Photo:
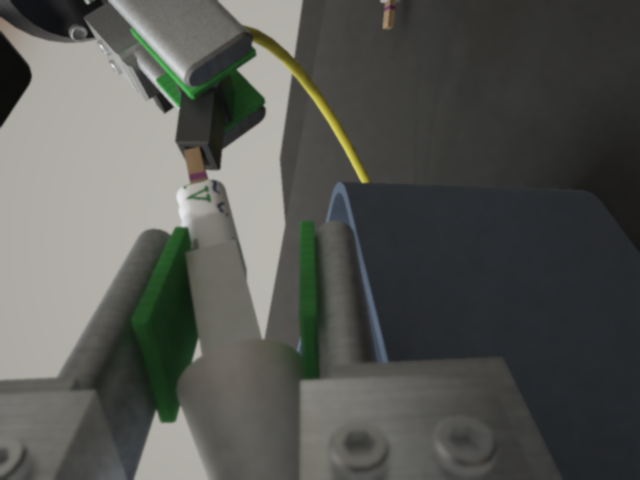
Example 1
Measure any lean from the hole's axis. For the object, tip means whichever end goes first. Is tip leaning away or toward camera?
away
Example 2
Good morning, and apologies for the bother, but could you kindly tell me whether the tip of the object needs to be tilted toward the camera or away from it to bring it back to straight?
Toward
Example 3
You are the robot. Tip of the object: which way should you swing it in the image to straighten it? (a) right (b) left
a
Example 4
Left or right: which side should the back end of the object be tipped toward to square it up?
Left
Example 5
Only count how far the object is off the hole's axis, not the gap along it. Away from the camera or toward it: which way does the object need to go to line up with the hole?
away
